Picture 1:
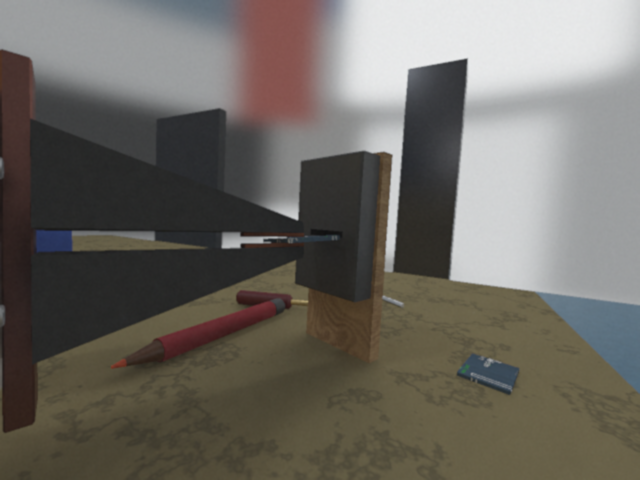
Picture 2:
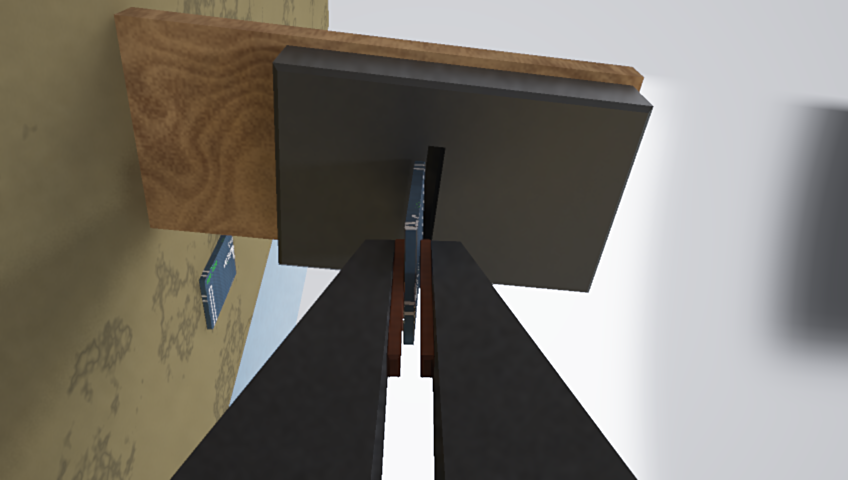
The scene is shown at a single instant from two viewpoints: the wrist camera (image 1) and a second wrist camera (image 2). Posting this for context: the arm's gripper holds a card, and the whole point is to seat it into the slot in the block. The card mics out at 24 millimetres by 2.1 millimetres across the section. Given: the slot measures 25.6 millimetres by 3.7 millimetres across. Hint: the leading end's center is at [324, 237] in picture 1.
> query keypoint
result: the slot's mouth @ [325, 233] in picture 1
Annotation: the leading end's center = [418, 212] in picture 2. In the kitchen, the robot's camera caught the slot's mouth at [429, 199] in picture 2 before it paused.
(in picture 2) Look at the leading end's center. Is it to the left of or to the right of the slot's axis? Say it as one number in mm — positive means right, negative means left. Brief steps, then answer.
Leading end at [418, 212], slot at [429, 199]
Gap along the axis ≈ 2.5 mm
Pushed straight in, it lands at [418, 206]
Its miss has a component of 11.2 px left
Scale that way ≈ 4.44 px/mm
Offset = 11.2 / 4.44 = 2.5 mm
=> -2.5
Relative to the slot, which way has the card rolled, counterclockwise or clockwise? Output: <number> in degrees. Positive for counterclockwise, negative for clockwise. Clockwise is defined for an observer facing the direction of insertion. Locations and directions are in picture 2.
5
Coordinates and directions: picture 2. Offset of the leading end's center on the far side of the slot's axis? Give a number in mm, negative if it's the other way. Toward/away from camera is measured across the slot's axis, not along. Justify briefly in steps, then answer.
Picture 2: leading end at [418, 212], slot at [429, 199]
Picture 1: leading end at [324, 237], slot at [325, 233]
Let g be the gap along the axis, d the offset away from picture 2's camera, and s the offset to the right in picture 2
s ≈ -2.5 mm
In picture 2 it looks 2.7 mm out along the axis: 0.48 g + 0.88 d + 0.02 s = 2.7
In picture 1 it looks 0.4 mm out along the axis: 0.7 g - 0.71 d + 0.04 s = 0.4
Solving: g = 2.5 mm, d = 1.8 mm
=> 1.8
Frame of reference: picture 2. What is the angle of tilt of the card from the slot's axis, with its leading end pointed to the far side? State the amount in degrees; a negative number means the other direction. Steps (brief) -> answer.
If it were straight, the card would be seen about 30° from end-on
It's seen about 25° from end-on
Its tail end leans 30 - 25 = 5° to the near side, so its leading end points to the far side
=> 5
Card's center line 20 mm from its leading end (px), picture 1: [295, 239]
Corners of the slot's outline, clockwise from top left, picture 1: [310, 228], [342, 231], [342, 238], [310, 234]
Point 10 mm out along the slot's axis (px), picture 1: [312, 233]
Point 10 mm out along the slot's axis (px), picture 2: [430, 222]
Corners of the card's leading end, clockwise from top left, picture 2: [414, 160], [424, 161], [421, 259], [412, 258]
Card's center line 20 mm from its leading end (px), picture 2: [413, 256]
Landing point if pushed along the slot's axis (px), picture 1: [328, 237]
